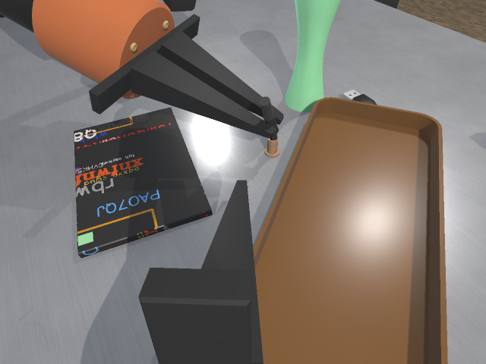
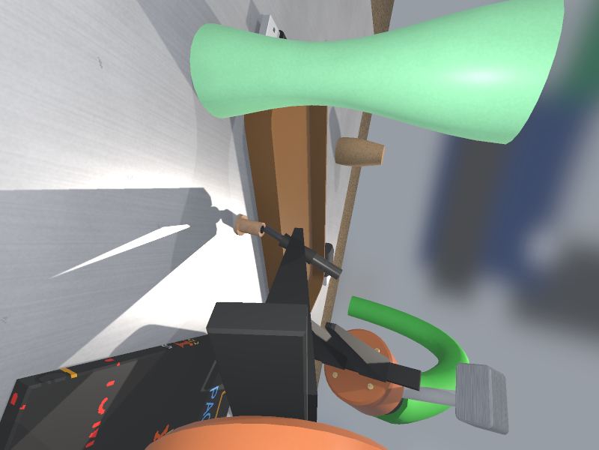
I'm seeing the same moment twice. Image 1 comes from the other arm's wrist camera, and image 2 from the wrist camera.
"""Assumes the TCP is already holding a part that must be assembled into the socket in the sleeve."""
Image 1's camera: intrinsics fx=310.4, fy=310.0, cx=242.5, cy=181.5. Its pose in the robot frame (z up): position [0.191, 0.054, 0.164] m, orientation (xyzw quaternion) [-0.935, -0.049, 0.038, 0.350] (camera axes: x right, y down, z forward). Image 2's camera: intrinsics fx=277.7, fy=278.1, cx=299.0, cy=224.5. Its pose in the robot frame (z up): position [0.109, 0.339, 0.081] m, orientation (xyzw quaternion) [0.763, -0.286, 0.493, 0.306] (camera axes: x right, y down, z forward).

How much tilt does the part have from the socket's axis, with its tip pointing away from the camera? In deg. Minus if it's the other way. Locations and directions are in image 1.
22
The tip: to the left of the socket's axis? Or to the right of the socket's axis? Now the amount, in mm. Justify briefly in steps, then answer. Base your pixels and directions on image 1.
Tip at (275, 137), socket at (272, 138)
Gap along the axis ≈ 0.9 mm
Pushed straight in, it lands at (274, 138)
Its miss has a component of 2.1 px to the right
Scale that way ≈ 1.38 px/mm
Offset = 2.1 / 1.38 = 1.5 mm
Final answer: Right, 1.5 mm
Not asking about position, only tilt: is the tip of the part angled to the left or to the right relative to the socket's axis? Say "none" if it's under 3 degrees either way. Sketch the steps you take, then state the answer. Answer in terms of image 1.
Tip at (275, 137)
30 mm back along its center line: (269, 116)
If it were straight, that would be at (276, 102)
The difference has a component of 7.0 px to the left
At about 1.56 px/mm, that's 7.0 / 1.56 = 4.5 mm
Its rear end leans asin(4.5 / 30) = 9° that way, so its tip points to the right
Final answer: Right
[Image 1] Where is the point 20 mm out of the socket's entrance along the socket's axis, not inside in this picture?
(273, 115)
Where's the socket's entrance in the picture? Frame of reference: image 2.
(262, 229)
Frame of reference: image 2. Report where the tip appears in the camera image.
(265, 228)
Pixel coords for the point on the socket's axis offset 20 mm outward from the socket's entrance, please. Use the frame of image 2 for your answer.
(296, 237)
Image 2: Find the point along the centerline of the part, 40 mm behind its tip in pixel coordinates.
(328, 267)
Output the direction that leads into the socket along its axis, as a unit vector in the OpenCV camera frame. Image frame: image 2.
[-0.93, -0.19, 0.33]
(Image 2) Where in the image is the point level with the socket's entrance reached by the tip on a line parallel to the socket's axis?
(263, 228)
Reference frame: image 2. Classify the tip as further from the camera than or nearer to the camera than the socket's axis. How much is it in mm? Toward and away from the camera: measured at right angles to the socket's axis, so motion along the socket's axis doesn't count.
Further, 1.2 mm
